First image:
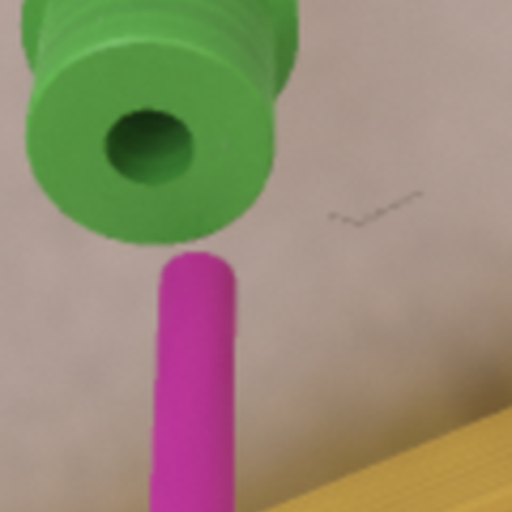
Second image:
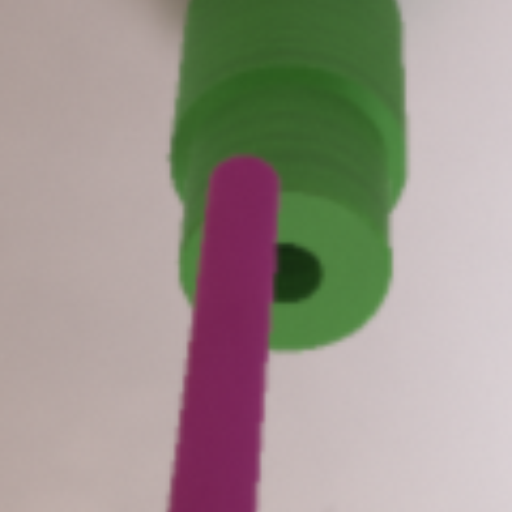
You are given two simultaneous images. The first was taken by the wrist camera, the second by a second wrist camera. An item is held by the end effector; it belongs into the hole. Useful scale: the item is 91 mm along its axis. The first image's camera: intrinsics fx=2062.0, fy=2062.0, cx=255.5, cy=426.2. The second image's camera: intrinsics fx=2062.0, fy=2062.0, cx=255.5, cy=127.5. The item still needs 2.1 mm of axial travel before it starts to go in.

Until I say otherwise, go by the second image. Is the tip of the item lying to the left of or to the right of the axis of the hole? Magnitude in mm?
4 mm left
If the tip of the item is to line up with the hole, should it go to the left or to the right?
Right
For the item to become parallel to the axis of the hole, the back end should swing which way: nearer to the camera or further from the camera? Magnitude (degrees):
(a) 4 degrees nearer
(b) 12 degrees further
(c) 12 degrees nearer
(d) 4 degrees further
d
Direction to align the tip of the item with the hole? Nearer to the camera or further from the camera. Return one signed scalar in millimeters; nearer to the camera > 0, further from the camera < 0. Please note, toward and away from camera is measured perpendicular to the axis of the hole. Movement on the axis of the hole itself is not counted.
-12
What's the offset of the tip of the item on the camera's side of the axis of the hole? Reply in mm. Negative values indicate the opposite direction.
+12
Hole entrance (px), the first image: (149, 147)
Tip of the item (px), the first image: (197, 280)
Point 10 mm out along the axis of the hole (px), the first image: (143, 220)
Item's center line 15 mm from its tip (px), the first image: (194, 407)
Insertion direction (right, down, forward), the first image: [0.01, -0.67, 0.75]
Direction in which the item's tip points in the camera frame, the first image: [0.00, -0.72, 0.69]
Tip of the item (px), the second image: (244, 185)
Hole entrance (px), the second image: (284, 273)
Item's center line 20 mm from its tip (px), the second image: (231, 315)
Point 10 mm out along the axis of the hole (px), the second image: (282, 343)
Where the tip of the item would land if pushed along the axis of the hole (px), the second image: (245, 172)
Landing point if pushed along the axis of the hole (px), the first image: (198, 264)
